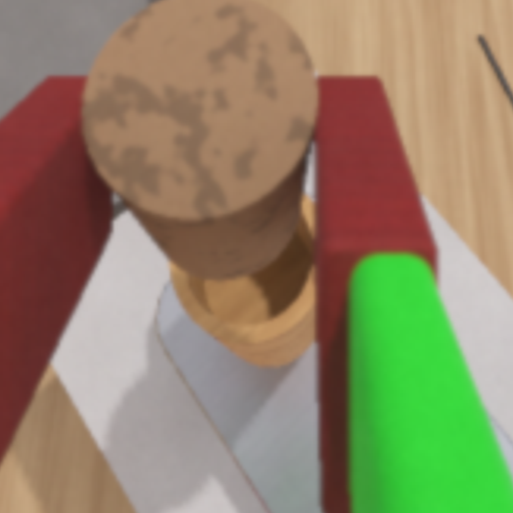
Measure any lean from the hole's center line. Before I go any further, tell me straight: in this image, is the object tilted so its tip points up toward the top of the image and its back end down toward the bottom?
No
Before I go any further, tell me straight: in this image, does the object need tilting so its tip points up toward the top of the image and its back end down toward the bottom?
Yes
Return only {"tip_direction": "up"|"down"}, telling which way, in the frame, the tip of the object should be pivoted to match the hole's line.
{"tip_direction": "up"}
